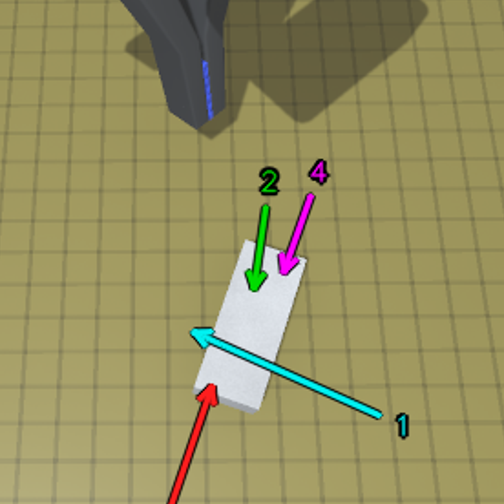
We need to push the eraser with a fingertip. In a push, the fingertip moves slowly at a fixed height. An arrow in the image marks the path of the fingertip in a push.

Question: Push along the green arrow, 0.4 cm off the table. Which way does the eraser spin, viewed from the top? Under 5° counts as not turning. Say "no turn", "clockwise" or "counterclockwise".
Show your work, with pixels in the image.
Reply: The push goes from (265, 207) to (254, 287).
In the image, it goes mostly down.
The center of mass is at (248, 326).
The push's line passes through the center of mass.
Pushing down, through the center of mass, slides it with almost no turn.
Answer: no turn
